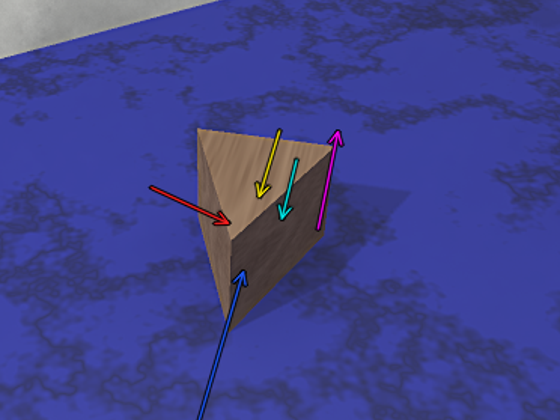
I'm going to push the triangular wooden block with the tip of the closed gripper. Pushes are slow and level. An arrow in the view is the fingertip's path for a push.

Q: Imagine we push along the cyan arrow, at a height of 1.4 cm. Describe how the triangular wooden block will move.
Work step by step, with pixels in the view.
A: The push goes from [296, 159] to [282, 218].
In the view, it goes mostly down.
The center of mass is at [252, 215]. Projected to the push's height, it's at [251, 230].
The push's line passes right of the center of mass.
Pushing down, right of the center of mass, turns it clockwise.
Answer: It slides, and turns clockwise by about 55° (seen from above).
